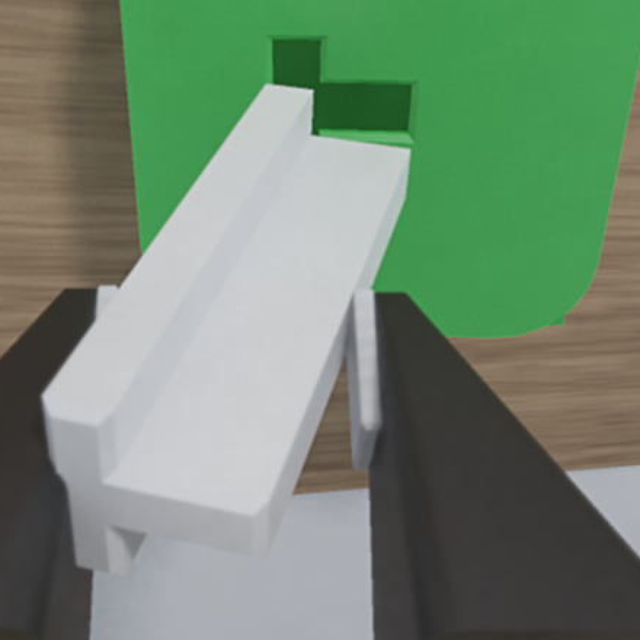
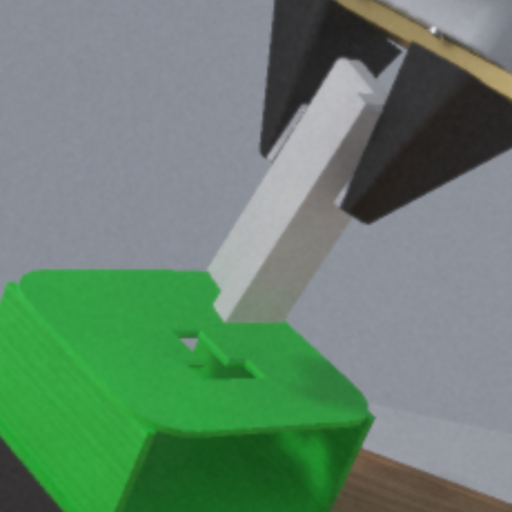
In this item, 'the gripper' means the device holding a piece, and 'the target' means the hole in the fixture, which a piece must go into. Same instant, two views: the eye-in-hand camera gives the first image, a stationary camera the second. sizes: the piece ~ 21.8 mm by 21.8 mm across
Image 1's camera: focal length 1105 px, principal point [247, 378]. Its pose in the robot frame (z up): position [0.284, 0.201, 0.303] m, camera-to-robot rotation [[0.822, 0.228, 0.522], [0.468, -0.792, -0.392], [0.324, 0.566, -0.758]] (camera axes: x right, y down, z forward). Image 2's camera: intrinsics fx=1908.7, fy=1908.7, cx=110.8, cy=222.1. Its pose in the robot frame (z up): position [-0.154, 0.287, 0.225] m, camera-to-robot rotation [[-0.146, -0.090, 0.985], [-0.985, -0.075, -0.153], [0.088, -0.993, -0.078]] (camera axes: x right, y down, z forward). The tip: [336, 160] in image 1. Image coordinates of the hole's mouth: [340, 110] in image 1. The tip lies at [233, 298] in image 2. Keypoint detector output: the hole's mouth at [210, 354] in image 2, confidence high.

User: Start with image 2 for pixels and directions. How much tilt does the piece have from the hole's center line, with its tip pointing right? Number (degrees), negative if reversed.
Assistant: -8
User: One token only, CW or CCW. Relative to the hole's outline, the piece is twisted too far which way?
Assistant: CW
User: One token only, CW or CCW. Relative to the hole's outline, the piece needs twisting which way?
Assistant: CCW
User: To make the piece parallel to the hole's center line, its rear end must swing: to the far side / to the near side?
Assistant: Far side
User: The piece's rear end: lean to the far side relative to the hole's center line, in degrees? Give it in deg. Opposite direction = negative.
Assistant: -7
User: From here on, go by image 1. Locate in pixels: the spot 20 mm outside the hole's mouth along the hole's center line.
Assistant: [336, 165]
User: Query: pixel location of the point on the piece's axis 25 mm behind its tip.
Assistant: [295, 241]
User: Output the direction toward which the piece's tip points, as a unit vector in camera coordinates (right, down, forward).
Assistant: [0.28, -0.58, 0.77]
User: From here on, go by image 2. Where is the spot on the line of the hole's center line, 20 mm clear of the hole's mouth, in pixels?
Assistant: [235, 296]
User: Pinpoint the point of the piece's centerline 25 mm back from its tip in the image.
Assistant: [275, 233]
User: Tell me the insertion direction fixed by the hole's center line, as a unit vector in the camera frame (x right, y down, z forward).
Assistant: [-0.34, 0.86, 0.39]
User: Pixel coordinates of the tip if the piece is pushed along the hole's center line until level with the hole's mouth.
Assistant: [209, 354]
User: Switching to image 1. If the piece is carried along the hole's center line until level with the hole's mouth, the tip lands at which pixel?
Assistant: [340, 108]
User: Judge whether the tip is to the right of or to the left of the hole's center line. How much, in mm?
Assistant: 0.0 mm
